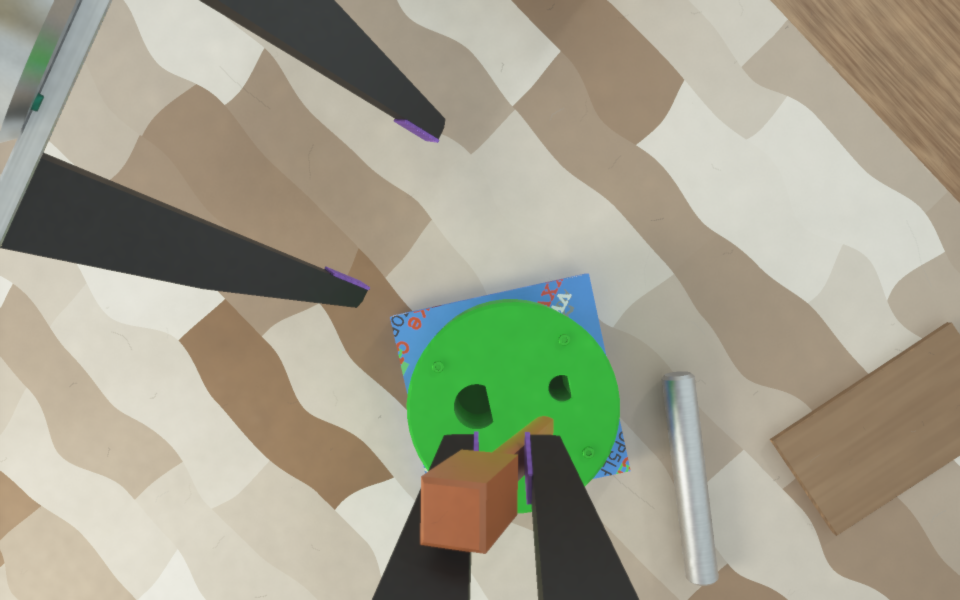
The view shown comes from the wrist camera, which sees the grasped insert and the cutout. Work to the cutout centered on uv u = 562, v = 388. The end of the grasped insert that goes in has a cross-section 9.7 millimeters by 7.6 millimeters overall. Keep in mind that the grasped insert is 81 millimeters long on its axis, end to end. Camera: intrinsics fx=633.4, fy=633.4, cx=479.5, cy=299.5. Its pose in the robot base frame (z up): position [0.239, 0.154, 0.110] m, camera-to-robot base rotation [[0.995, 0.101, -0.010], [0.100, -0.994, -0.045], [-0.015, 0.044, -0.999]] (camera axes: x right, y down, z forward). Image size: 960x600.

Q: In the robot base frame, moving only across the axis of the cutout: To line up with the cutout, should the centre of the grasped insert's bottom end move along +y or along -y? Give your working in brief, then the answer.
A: Move right ≈ 9.5 mm, along [0.99, 0.10, 0.00]
Move down in the image ≈ -7.1 mm, along [0.10, -0.99, 0.00]
y: 9.5 × 0.1 + -7.1 × -0.99 = 8.0 mm
=> +y
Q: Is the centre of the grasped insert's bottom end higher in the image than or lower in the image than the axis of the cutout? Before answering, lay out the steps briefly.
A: Tip at (544, 431), cutout at (562, 388)
Gap along the axis ≈ 35.3 mm
Pushed straight in, it lands at (536, 407)
Its miss has a component of 19.2 px down in the image
Scale that way ≈ 2.69 px/mm
Offset = 19.2 / 2.69 = 7.1 mm
=> lower
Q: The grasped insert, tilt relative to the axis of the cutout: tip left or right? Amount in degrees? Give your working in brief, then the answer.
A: Tip at (544, 431)
50 mm back along its center line: (498, 473)
If it were straight, that would be at (563, 484)
The difference has a component of 64.3 px left
At about 4.22 px/mm, that's 64.3 / 4.22 = 15.2 mm
Its rear end leans asin(15.2 / 50) = 18° that way, so its tip points right
=> right, 18°
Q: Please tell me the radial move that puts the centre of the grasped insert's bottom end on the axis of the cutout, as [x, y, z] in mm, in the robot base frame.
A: [8.7, 8.0, 0.0]
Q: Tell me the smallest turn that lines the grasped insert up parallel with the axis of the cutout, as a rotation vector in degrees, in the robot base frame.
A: [0, 18, 0]
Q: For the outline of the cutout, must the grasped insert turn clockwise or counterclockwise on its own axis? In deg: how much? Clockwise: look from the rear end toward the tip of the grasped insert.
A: counterclockwise, 12°
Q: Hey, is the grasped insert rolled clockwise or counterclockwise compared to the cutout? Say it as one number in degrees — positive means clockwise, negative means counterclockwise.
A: 12
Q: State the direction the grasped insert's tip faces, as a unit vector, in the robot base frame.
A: [0.31, -0.01, -0.95]
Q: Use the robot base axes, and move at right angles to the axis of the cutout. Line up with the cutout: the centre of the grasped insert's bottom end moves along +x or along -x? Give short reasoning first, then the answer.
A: Move right ≈ 9.5 mm, along [0.99, 0.10, 0.00]
Move down in the image ≈ -7.1 mm, along [0.10, -0.99, 0.00]
x: 9.5 × 0.99 + -7.1 × 0.1 = 8.7 mm
=> +x
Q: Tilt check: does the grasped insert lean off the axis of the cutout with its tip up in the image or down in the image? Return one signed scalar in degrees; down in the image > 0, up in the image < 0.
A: 2
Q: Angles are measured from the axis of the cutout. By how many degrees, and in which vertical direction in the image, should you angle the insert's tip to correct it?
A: 2° up
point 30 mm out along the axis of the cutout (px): (572, 405)
